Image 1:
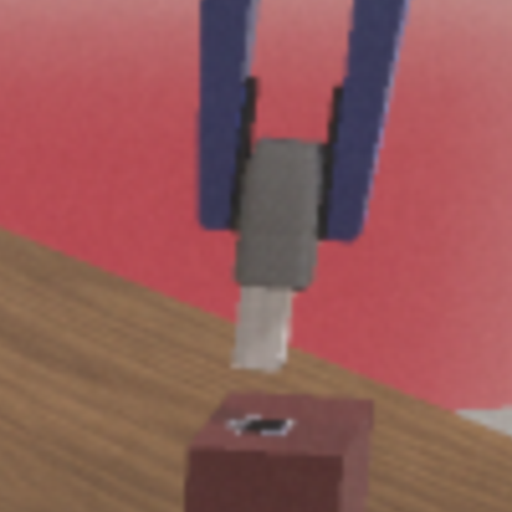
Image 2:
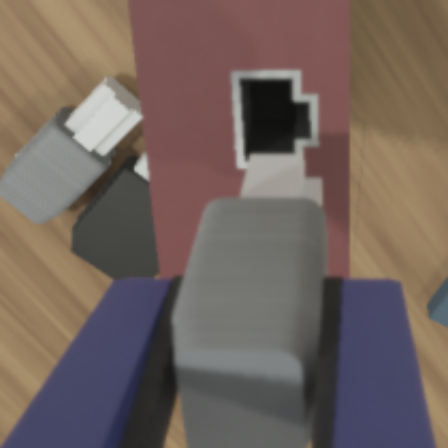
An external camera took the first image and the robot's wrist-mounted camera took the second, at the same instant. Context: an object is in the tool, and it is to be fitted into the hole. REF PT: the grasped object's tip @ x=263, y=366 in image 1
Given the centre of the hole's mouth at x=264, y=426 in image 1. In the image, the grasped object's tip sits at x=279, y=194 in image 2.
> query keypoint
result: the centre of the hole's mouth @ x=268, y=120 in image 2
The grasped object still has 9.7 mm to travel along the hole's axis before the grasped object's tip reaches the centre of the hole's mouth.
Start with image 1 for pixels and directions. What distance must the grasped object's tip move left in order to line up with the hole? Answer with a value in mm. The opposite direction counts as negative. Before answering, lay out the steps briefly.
Tip at x=263, y=366, hole at x=264, y=426
Gap along the axis ≈ 9.7 mm
Pushed straight in, it lands at x=260, y=419
Its miss has a component of 4.9 px left
Scale that way ≈ 5.47 px/mm
Offset = 4.9 / 5.47 = 0.9 mm
Answer: -0.9

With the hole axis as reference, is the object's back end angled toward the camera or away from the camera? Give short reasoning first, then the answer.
If it were straight, the object would be seen about 80° from end-on
It's seen about 82° from end-on
Its back end leans 82 - 80 = 2° away from the camera, so its tip points toward the camera
Answer: away

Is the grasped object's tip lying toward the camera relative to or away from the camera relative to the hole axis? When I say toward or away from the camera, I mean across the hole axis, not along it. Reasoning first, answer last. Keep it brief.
Image 1: tip at x=263, y=366, hole at x=264, y=426
Image 2: tip at x=279, y=194, hole at x=268, y=120
Let g be the gap along the axis, d the offset away from image 1's camera, and s the offset to the right in image 1
s ≈ -0.9 mm
In image 1 it looks 10.7 mm out along the axis: 0.98 g + 0.2 d = 10.7
In image 2 it looks 9.1 mm out along the axis: 0.38 g + 0.89 d + 0.26 s = 9.1
Solving: g = 9.6 mm, d = 6.4 mm
Answer: away

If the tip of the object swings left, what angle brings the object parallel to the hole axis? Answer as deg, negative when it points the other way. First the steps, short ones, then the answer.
Tip at x=263, y=366
30 mm back along its center line: x=283, y=198
If it were straight, that would be at x=274, y=198
The difference has a component of 8.8 px right
At about 5.59 px/mm, that's 8.8 / 5.59 = 1.6 mm
Its back end leans asin(1.6 / 30) = 3° that way, so its tip points left
Answer: -3

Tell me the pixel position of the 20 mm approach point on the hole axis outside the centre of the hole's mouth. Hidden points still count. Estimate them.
x=271, y=315

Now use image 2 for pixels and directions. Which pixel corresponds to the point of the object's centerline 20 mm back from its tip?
x=263, y=284

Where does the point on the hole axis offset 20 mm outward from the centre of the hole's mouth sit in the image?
x=259, y=187

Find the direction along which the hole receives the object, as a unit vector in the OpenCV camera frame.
[-0.03, -0.49, 0.87]

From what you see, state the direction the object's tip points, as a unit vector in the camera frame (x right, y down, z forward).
[0.02, -0.53, 0.85]

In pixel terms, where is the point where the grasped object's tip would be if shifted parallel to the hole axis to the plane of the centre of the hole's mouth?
x=282, y=162

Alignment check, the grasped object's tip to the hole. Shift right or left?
left

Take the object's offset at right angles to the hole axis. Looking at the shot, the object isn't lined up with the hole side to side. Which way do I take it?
Left
